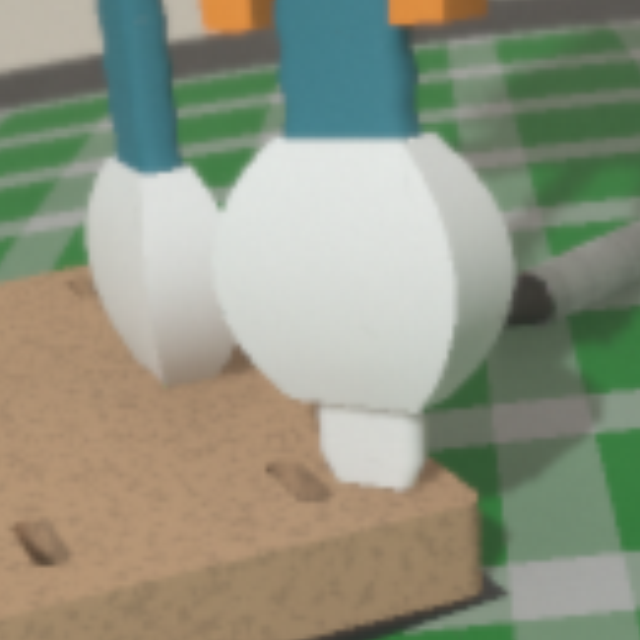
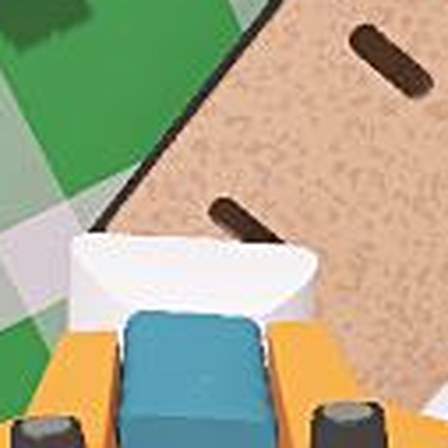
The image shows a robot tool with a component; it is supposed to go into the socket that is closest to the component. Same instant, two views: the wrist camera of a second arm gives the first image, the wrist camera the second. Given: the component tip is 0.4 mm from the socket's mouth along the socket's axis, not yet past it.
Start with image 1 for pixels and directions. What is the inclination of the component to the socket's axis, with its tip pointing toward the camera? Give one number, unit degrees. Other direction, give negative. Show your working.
If it were straight, the component would be seen about 67° from end-on
It's seen about 72° from end-on
Its tail end leans 72 - 67 = 5° away from the camera, so its tip points toward the camera
Answer: +5
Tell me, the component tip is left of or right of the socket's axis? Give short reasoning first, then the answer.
Tip at (374, 481), socket at (298, 481)
Gap along the axis ≈ 0.4 mm
Pushed straight in, it lands at (375, 484)
Its miss has a component of 75.7 px right
Scale that way ≈ 7.72 px/mm
Offset = 75.7 / 7.72 = 9.8 mm
Answer: Right
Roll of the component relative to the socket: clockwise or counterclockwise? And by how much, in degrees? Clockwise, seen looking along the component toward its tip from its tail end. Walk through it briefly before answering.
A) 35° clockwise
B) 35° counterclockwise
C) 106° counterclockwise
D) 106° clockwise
Across its tip, its midline runs from (338, 476) to (412, 486)
Matched to the socket, that would run from (358, 470) to (392, 493)
So it's rolled about 35° counterclockwise
Answer: B
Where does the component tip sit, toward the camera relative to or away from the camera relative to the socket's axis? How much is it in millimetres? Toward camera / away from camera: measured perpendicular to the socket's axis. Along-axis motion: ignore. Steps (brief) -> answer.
Tip at (374, 481), socket at (298, 481)
Gap along the axis ≈ 0.4 mm
Pushed straight in, it lands at (375, 484)
Its miss has a component of 9.4 px toward the camera
Scale that way ≈ 2.99 px/mm
Offset = 9.4 / 2.99 = 3.1 mm
Answer: Toward, 3.1 mm
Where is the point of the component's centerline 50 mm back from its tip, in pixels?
(348, 92)
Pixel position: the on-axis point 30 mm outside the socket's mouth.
(278, 260)
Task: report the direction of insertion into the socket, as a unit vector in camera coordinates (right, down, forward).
[0.10, 0.85, 0.52]
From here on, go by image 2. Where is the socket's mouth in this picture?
(249, 232)
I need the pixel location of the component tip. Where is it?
(188, 246)
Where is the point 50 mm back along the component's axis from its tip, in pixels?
(193, 351)
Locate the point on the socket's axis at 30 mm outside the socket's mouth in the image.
(255, 271)
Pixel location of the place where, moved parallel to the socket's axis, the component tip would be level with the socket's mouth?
(188, 246)
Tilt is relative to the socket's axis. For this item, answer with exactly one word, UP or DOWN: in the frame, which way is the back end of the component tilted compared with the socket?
DOWN
